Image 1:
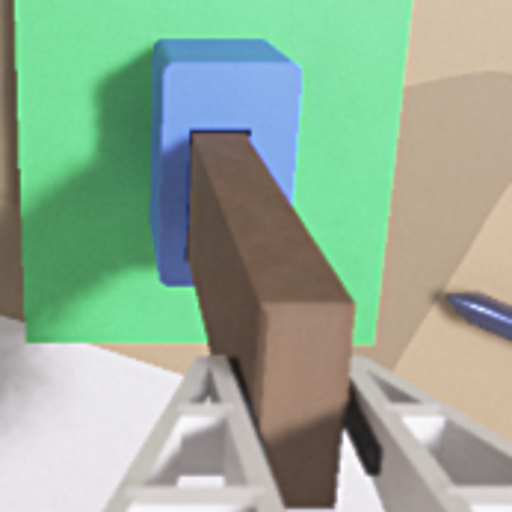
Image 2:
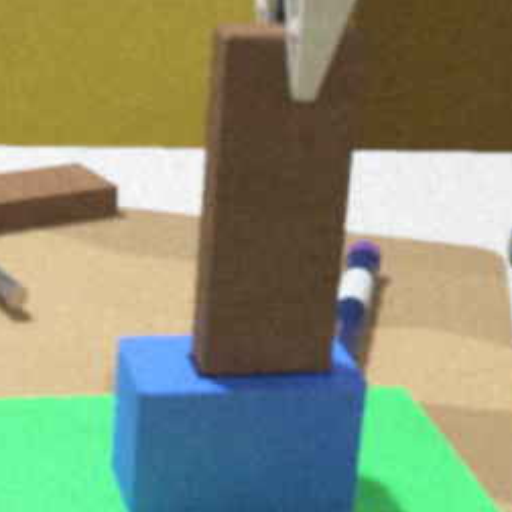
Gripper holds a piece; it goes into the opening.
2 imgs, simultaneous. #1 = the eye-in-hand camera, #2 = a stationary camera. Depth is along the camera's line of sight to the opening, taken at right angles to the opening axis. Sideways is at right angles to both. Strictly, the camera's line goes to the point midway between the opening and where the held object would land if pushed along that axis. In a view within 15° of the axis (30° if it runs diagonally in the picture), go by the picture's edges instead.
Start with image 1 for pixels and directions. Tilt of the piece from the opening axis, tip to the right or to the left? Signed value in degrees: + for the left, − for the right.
-0.1
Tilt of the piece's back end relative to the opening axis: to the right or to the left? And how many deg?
left, 0.1 deg
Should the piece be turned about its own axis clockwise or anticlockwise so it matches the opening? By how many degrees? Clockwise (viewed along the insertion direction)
0.0 deg
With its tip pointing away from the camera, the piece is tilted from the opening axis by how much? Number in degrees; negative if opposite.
0.5
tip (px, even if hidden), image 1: (215, 197)
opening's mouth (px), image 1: (217, 196)
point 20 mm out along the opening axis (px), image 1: (230, 230)
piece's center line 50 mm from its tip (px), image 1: (254, 296)
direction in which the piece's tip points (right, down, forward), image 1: [0.01, -0.28, 0.96]
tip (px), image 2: (260, 364)
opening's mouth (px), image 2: (259, 364)
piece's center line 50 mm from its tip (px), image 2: (276, 170)
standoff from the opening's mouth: 0 mm
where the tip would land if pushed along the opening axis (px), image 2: (260, 365)
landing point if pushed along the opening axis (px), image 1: (215, 196)
